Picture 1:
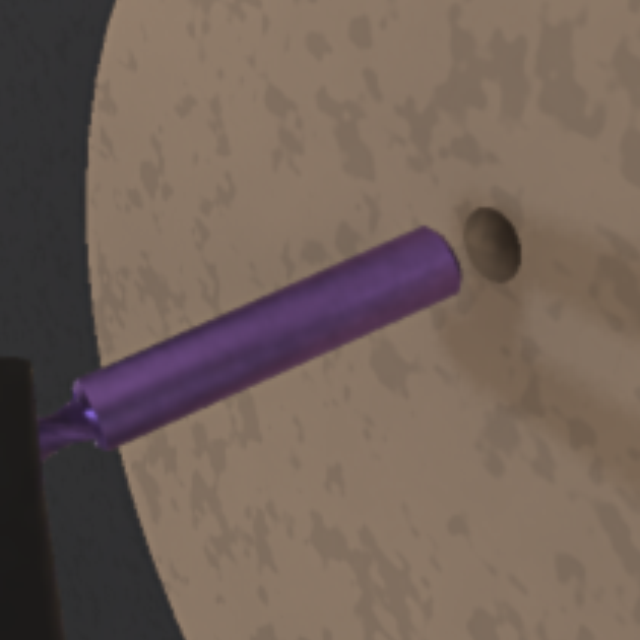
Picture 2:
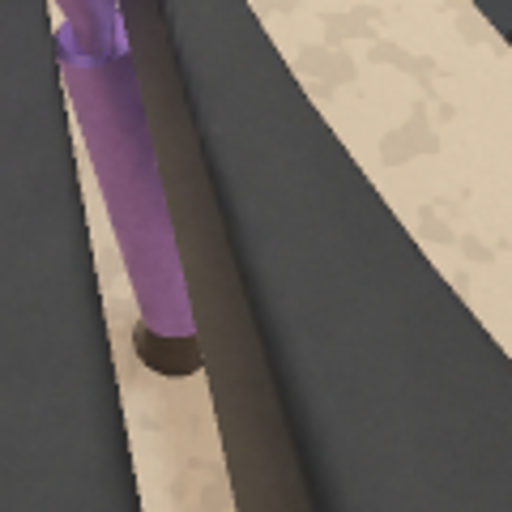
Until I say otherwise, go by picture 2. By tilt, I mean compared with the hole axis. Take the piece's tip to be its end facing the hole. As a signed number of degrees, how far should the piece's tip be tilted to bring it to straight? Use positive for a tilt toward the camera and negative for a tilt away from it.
-4.4°

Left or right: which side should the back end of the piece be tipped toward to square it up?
Right
